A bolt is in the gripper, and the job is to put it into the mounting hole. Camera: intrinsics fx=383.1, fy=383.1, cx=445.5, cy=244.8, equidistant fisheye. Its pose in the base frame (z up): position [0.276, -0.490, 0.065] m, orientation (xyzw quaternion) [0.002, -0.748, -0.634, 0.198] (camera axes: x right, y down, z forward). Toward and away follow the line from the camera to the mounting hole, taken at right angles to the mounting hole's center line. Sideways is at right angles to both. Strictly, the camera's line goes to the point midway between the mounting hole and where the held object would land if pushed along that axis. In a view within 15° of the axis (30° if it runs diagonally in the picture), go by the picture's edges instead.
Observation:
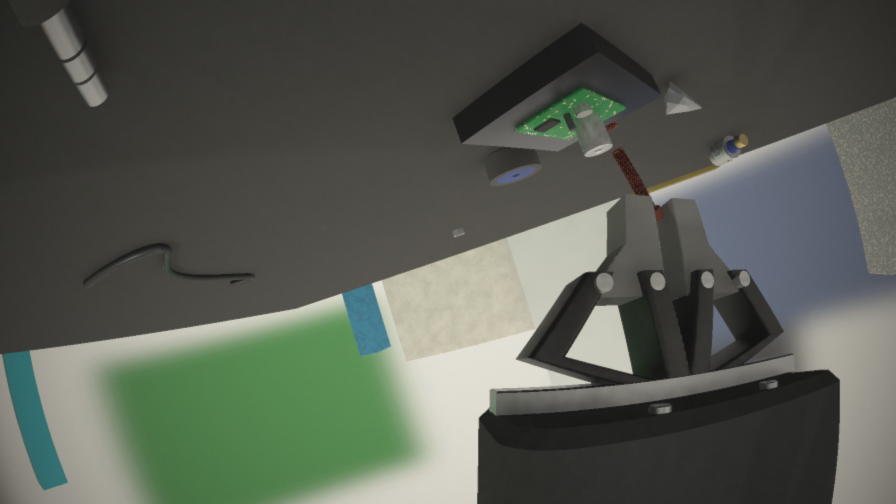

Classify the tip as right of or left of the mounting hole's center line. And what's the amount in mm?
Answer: 5.8 mm right
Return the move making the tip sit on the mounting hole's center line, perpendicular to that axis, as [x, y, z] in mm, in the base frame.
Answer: [-31.2, 39.1, 0.0]
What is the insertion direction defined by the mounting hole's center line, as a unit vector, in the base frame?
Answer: [0.00, 0.00, -1.00]
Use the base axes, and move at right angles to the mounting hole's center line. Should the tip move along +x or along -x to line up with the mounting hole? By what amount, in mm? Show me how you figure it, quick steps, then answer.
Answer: Move right ≈ -5.8 mm, along [-0.70, -0.71, 0.00]
Move farther from the camera ≈ 49.7 mm, along [-0.71, 0.70, 0.00]
x: -5.8 × -0.7 + 49.7 × -0.71 = -31.2 mm
Answer: 31.2 mm -x
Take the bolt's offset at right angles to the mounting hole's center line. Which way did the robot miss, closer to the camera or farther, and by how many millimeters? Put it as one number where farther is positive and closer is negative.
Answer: -49.7 mm
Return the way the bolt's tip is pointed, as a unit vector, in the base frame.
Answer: [0.35, -0.11, -0.93]
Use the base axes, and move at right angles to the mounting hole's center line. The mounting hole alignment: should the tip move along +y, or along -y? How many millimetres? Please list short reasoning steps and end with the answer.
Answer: Move right ≈ -5.8 mm, along [-0.70, -0.71, 0.00]
Move farther from the camera ≈ 49.7 mm, along [-0.71, 0.70, 0.00]
y: -5.8 × -0.71 + 49.7 × 0.7 = 38.9 mm
Answer: 38.9 mm +y
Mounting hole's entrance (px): [599, 151]
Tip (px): [616, 150]
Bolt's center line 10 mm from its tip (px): [634, 179]
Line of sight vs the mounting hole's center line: 77°
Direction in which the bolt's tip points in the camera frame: [-0.57, -0.82, -0.09]
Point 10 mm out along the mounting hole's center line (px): [607, 173]
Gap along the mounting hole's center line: 12.7 mm
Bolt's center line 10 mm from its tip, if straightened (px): [629, 182]
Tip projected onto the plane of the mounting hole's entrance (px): [599, 110]
